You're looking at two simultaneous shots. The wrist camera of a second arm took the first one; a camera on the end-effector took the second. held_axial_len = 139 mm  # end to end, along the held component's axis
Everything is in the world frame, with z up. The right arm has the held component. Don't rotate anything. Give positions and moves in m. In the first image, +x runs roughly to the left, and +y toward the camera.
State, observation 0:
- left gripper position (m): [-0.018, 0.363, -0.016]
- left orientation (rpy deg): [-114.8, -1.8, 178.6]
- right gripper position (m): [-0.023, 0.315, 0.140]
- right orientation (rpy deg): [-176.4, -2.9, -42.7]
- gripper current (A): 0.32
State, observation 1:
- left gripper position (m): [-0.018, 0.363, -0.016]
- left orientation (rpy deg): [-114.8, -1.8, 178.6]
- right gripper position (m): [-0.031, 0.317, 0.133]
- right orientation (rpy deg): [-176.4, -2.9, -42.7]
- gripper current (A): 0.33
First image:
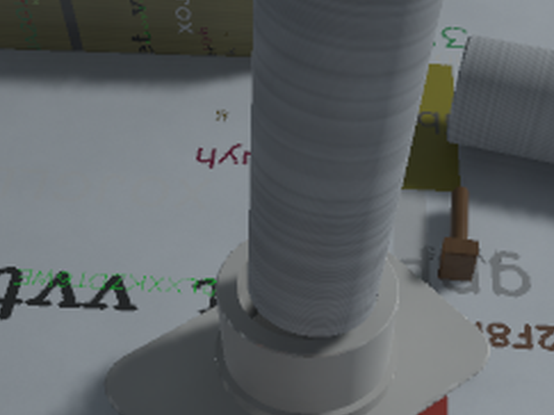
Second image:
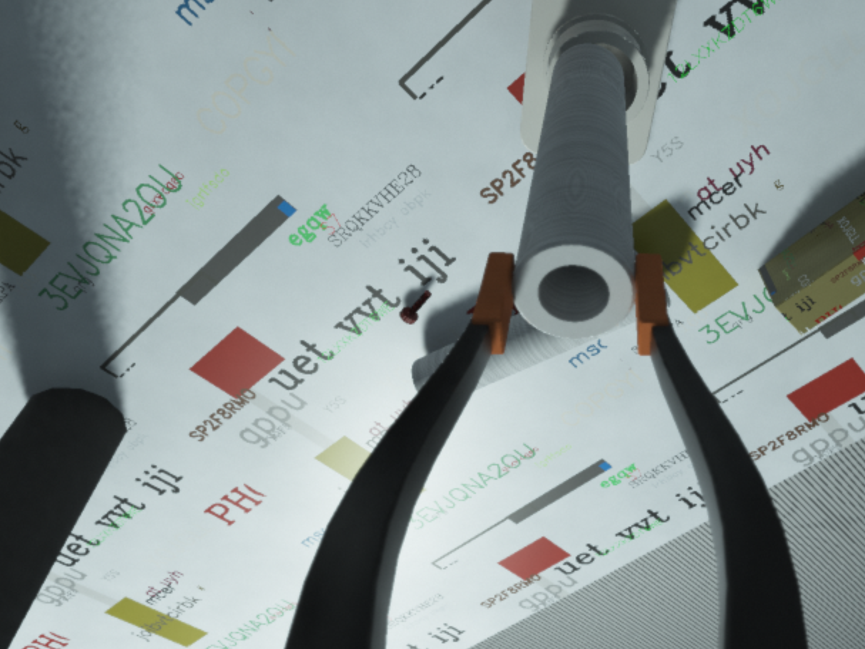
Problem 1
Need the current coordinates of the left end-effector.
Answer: [-0.018, 0.363, -0.016]
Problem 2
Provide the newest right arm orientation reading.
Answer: [-176.4, -2.9, -42.7]
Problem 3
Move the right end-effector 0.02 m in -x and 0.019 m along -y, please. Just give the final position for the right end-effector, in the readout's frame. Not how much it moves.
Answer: [-0.051, 0.298, 0.133]
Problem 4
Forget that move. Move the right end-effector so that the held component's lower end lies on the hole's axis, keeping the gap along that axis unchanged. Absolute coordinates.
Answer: [-0.030, 0.312, 0.133]
